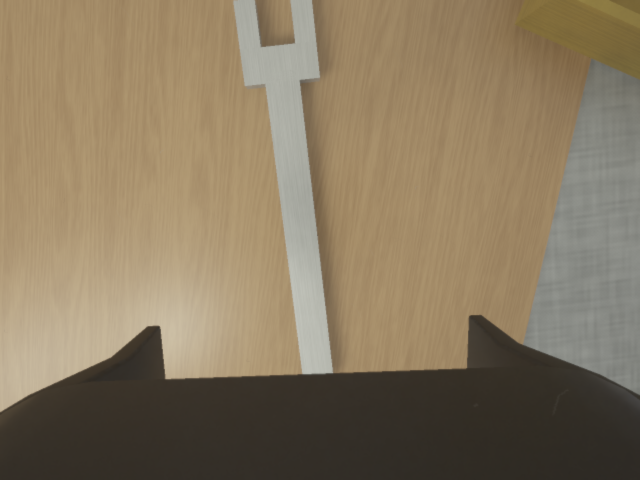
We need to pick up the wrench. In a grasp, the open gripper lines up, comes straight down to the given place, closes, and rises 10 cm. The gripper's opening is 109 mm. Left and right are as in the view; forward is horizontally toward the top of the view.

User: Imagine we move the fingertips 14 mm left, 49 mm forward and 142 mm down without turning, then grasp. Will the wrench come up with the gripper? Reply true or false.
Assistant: true

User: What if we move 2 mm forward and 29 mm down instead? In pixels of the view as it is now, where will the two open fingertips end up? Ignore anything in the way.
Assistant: (186, 319) and (443, 310)

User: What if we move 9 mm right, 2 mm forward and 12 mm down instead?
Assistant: (197, 336) and (480, 326)

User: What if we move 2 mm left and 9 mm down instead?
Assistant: (167, 345) and (455, 335)

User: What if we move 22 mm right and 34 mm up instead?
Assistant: (202, 409) and (589, 395)

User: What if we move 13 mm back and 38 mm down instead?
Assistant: (194, 345) and (435, 336)

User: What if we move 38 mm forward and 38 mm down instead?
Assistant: (187, 232) and (441, 225)

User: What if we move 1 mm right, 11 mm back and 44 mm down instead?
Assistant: (200, 335) and (435, 327)

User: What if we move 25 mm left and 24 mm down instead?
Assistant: (121, 330) and (386, 321)
